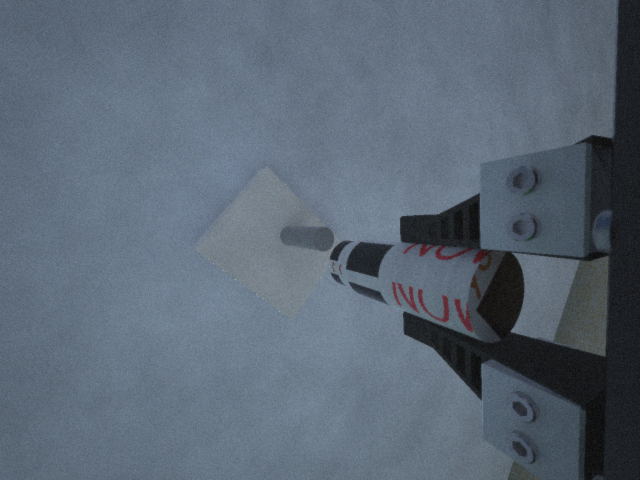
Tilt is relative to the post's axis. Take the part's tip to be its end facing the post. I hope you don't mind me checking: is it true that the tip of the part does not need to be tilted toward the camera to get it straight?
No
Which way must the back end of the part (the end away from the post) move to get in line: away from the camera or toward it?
Away from the camera
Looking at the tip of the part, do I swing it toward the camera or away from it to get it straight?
Toward
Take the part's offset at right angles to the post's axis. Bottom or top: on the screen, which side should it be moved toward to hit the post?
top
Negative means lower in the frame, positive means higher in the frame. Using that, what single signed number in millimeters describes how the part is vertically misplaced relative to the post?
-9 mm
